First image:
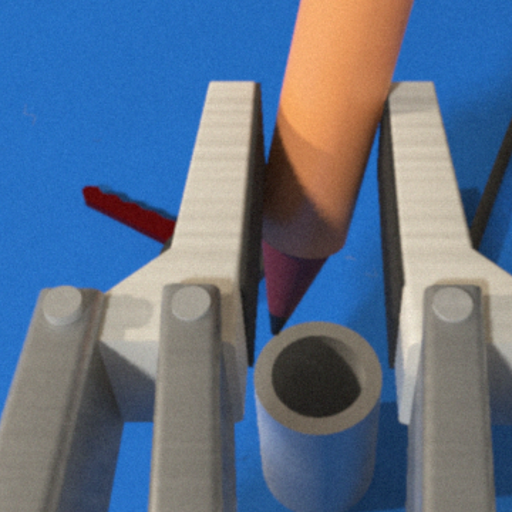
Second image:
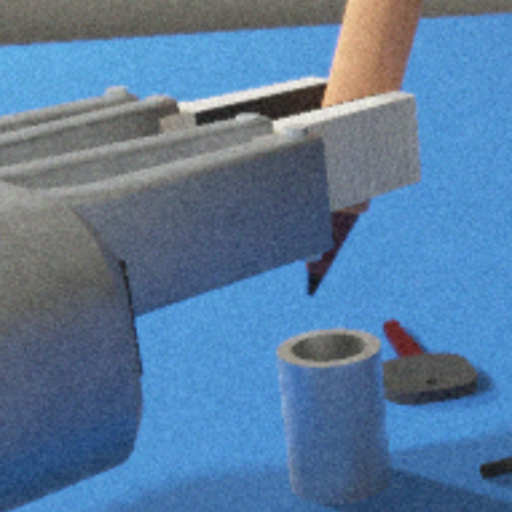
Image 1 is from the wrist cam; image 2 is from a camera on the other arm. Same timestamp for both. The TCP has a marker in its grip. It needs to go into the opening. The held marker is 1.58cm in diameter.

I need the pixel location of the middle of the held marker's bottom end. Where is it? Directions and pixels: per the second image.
(310, 294)

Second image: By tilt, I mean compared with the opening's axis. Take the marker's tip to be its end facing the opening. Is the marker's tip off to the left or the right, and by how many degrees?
The left, 19°

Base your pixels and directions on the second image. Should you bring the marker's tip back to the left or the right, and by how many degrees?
The right, 19°

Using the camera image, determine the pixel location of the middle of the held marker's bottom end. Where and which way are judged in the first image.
(274, 332)

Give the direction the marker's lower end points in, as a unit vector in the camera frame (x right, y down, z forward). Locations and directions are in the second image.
[-0.30, 0.89, 0.34]

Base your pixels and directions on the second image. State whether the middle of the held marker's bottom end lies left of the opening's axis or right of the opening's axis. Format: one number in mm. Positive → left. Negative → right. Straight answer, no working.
3

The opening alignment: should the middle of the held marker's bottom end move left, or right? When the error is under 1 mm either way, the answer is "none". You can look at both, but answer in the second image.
right

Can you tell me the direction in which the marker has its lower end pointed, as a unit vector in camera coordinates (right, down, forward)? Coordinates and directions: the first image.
[-0.20, 0.85, 0.49]

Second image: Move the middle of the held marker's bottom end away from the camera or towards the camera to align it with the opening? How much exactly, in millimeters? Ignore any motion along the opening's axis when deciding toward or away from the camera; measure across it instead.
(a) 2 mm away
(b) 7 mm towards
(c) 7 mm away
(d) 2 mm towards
b

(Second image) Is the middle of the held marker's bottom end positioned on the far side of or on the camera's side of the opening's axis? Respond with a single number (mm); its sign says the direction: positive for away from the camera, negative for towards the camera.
7

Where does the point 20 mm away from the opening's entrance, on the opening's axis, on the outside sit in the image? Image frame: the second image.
(321, 265)

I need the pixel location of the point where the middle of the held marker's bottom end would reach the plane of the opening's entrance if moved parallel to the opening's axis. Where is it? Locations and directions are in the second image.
(314, 337)

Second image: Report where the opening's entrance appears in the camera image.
(328, 347)

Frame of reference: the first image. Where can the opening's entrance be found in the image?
(317, 375)

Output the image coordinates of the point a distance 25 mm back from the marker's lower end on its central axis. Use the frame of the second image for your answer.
(336, 194)

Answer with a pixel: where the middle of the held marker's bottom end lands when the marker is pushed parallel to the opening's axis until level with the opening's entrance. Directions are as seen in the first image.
(276, 364)

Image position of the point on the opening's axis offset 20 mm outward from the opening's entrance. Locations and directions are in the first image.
(317, 312)

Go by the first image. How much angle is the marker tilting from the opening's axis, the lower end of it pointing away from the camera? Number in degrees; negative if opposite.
-14

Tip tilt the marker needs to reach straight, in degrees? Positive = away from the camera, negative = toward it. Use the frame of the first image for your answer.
+14°
